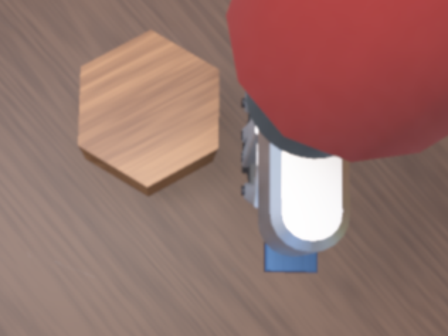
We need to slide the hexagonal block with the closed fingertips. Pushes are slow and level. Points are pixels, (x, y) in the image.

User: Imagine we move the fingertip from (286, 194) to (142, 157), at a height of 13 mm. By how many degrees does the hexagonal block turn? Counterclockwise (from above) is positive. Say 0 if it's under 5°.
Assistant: -17

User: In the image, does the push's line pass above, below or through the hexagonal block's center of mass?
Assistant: Below it

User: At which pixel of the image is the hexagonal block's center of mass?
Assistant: (149, 116)

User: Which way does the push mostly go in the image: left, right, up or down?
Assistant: left
